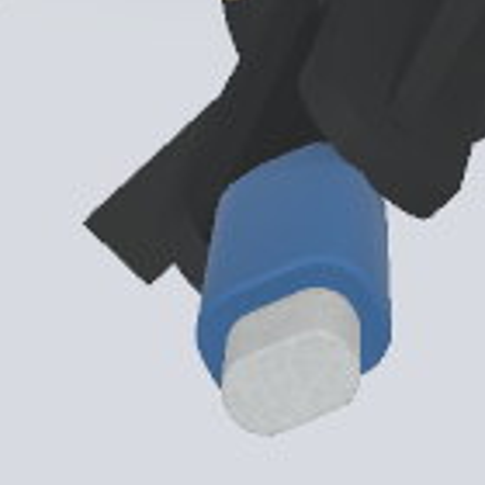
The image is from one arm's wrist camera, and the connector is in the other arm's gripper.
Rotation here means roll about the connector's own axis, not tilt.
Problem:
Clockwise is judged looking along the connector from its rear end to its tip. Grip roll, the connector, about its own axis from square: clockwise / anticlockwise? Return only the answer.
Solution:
anticlockwise
